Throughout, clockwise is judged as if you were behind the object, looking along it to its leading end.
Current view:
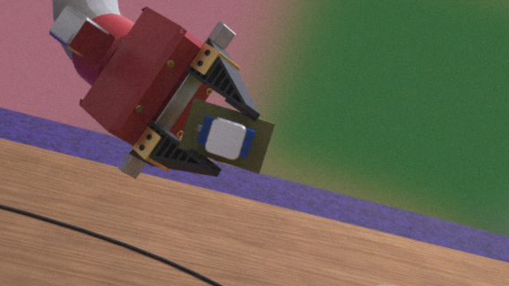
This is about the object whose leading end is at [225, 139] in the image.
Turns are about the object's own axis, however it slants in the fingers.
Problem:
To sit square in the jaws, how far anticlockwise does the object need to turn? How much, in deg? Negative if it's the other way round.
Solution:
17
